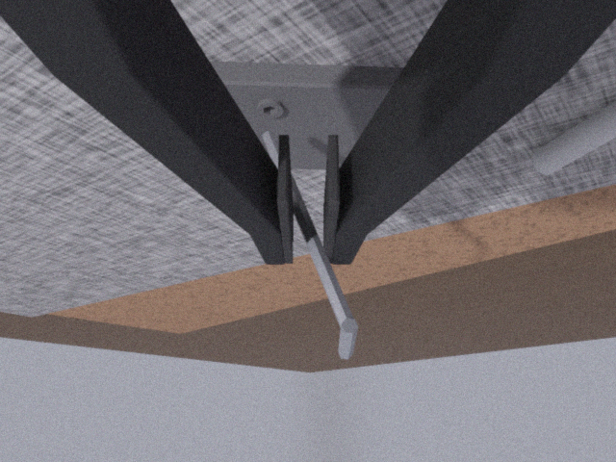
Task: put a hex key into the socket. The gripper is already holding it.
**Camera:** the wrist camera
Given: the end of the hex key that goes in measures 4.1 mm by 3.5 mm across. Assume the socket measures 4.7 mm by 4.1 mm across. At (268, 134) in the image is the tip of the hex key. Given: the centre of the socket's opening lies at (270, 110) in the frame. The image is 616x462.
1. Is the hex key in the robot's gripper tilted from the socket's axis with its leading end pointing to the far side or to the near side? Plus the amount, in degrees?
far side, 9°
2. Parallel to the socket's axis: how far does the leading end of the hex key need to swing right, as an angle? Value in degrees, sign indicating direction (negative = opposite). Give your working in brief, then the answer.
Leading end at (268, 134)
50 mm back along its center line: (330, 283)
If it were straight, that would be at (263, 302)
The difference has a component of 65.6 px right
At about 3.94 px/mm, that's 65.6 / 3.94 = 16.6 mm
Its tail end leans asin(16.6 / 50) = 19° that way, so its leading end points left
Final answer: 19
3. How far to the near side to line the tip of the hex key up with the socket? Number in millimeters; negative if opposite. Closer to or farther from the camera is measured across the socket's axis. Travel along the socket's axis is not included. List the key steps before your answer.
Leading end at (268, 134), socket at (270, 110)
Gap along the axis ≈ 10.2 mm
Pushed straight in, it lands at (269, 104)
Its miss has a component of 6.1 px to the near side
Scale that way ≈ 1.93 px/mm
Offset = 6.1 / 1.93 = 3.2 mm
Final answer: -3.2
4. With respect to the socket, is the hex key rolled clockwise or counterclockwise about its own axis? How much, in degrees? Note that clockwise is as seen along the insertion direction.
Can't tell exactly from this view: probably between 18° clockwise and 12° counterclockwise. I'd look again from closer, or from another side.
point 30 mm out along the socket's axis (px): (267, 200)
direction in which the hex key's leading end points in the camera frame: [-0.34, -0.83, 0.44]
